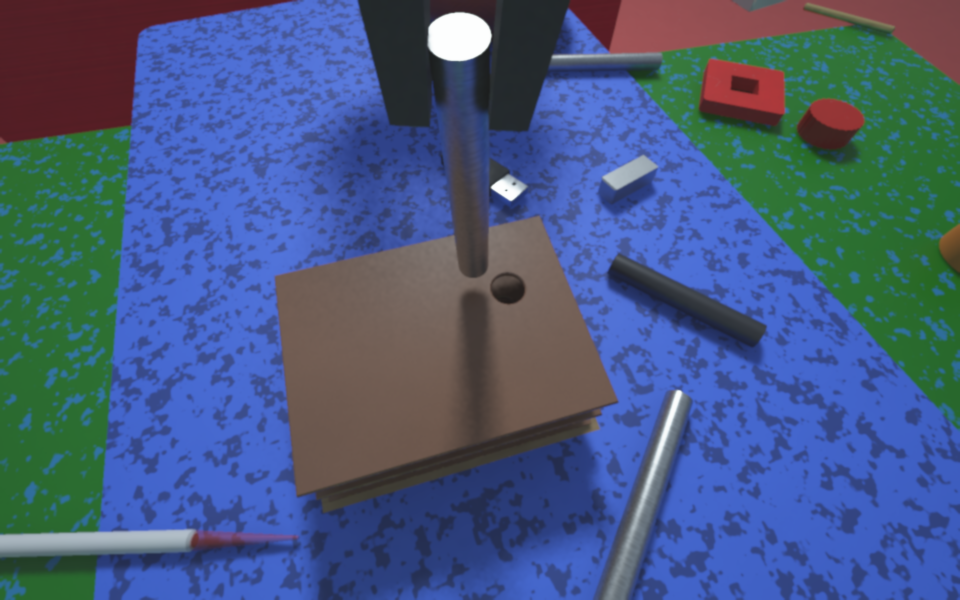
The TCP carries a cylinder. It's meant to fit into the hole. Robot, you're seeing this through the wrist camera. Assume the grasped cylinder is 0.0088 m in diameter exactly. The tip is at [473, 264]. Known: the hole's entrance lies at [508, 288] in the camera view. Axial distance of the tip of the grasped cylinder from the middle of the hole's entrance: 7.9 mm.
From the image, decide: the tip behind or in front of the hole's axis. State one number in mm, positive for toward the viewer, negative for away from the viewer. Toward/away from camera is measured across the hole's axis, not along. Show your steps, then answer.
Tip at [473, 264], hole at [508, 288]
Gap along the axis ≈ 7.9 mm
Pushed straight in, it lands at [472, 277]
Its miss has a component of 7.1 px away from the viewer
Scale that way ≈ 2.89 px/mm
Offset = 7.1 / 2.89 = 2.5 mm
So: -2.5

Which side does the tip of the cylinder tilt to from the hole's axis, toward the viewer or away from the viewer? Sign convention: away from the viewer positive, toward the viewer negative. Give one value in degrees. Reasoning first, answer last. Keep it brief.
If it were straight, the cylinder would be seen about 30° from end-on
It's seen about 25° from end-on
Its back end leans 30 - 25 = 5° toward the viewer, so its tip points away from the viewer
So: 5

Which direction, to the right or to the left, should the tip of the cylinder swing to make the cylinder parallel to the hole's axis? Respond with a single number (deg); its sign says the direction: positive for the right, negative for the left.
-2

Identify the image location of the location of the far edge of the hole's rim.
[509, 273]

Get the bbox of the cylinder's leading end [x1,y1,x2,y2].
[458, 250, 488, 278]

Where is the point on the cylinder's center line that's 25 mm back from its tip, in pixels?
[470, 220]

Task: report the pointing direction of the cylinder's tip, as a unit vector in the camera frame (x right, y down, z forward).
[0.02, 0.36, 0.93]

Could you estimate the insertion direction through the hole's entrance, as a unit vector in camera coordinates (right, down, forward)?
[-0.02, 0.45, 0.89]
